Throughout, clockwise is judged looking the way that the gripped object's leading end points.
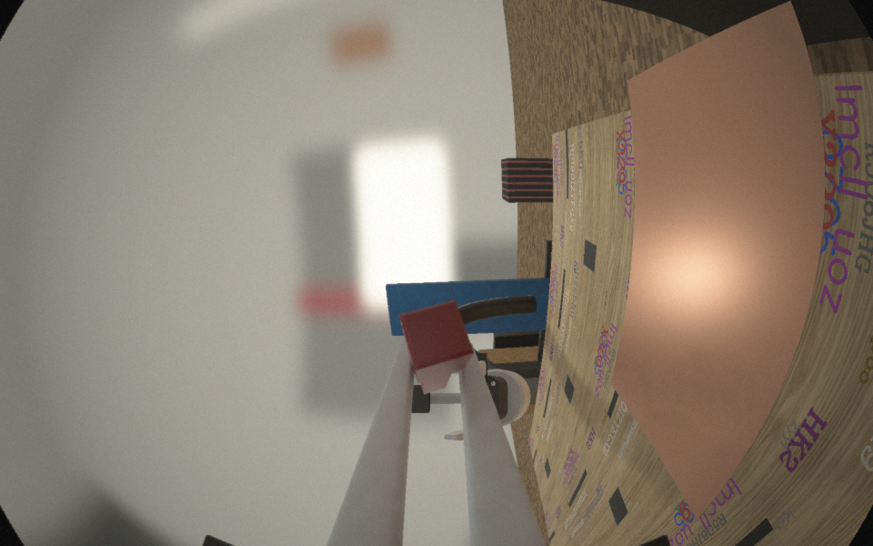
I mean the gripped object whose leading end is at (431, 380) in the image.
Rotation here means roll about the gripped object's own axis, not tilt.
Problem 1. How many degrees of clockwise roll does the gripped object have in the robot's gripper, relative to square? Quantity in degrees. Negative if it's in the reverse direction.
-17

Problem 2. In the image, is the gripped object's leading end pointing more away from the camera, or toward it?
Away
